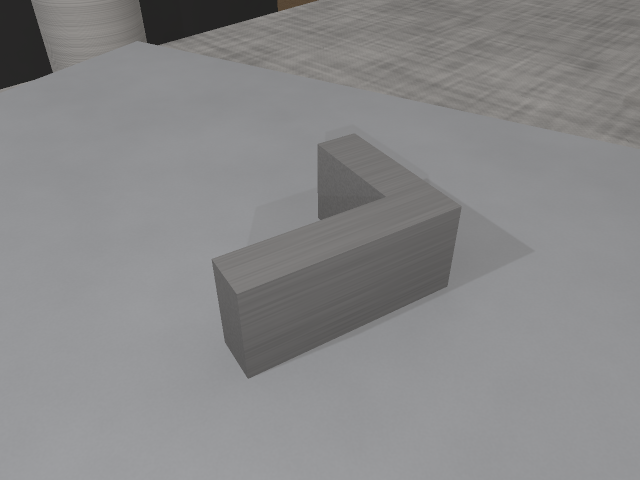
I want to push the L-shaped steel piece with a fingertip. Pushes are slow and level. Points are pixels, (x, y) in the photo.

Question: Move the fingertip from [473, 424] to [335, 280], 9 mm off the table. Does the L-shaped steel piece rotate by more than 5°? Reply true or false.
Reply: true
